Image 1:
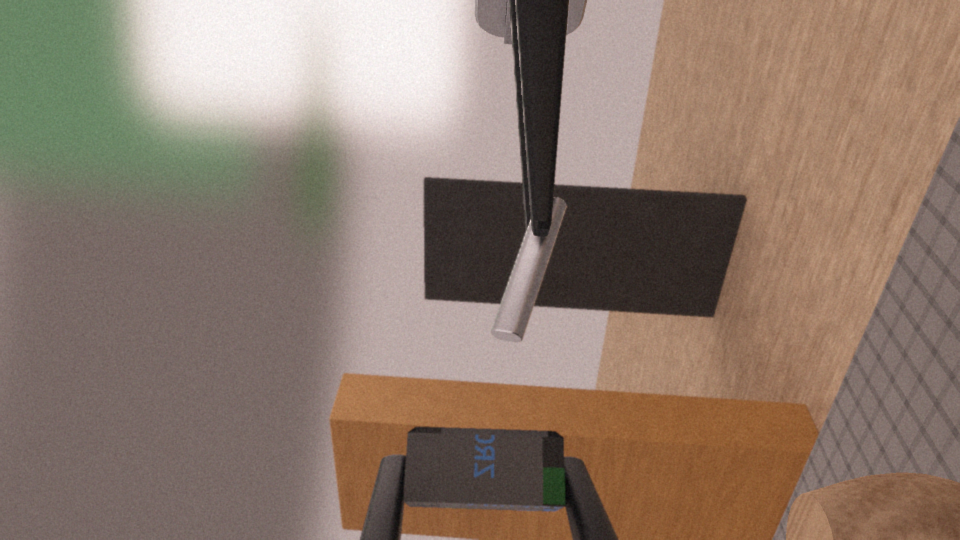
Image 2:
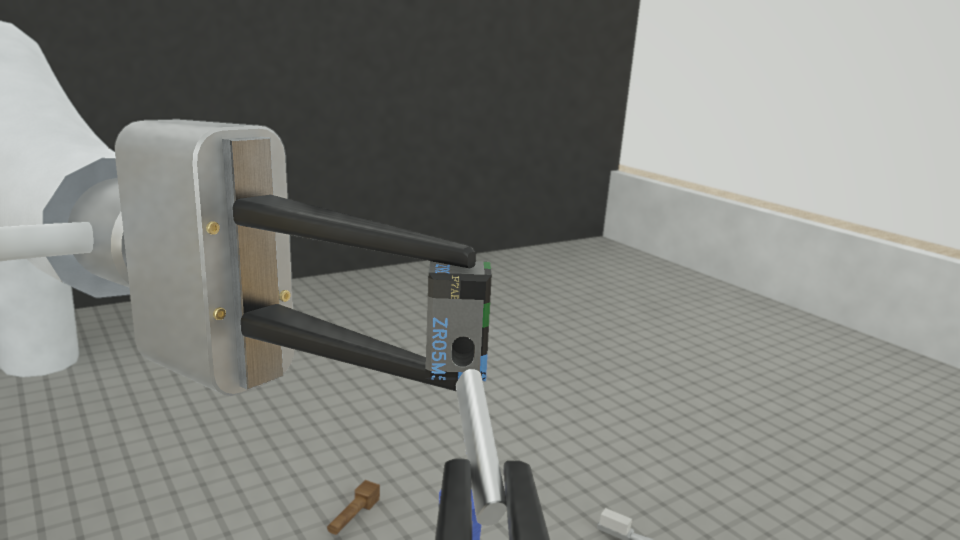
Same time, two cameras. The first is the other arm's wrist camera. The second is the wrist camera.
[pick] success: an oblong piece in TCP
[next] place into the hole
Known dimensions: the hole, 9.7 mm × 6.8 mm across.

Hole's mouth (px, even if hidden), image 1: x=514, y=436
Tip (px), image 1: x=506, y=336
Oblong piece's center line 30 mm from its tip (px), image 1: x=539, y=239
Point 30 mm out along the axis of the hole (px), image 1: x=515, y=314
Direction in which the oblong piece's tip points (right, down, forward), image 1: [-0.32, 0.82, -0.48]
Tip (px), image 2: x=468, y=380
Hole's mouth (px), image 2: x=462, y=352
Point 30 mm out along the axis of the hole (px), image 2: x=462, y=396
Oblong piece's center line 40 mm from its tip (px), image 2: x=490, y=503
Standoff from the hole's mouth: 24.5 mm
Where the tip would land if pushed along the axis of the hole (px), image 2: x=467, y=345
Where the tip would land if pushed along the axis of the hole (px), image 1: x=504, y=436
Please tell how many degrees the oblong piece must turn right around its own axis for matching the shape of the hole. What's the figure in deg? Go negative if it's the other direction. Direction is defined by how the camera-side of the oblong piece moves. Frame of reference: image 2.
-23
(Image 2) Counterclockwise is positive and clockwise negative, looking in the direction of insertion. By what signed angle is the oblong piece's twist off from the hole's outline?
-23°
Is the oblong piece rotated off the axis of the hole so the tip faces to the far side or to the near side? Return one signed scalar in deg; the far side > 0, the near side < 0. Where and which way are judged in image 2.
-18
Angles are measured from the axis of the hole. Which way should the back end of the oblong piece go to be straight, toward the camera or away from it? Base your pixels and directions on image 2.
Toward the camera, by 18°.
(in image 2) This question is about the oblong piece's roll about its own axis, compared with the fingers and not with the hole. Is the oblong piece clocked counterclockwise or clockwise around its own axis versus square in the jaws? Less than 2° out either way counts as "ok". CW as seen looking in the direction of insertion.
Clockwise
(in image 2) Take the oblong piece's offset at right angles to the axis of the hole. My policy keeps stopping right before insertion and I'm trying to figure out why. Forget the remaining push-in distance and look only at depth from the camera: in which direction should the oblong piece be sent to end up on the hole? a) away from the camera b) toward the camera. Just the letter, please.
a
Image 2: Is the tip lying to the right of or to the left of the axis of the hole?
Right
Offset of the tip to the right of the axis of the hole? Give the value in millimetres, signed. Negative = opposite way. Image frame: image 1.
-2.2
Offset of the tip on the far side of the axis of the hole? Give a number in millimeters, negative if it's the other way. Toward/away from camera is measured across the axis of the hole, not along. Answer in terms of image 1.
1.2
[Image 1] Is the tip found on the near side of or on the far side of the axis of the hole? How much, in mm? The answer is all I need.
Far side, 1.2 mm
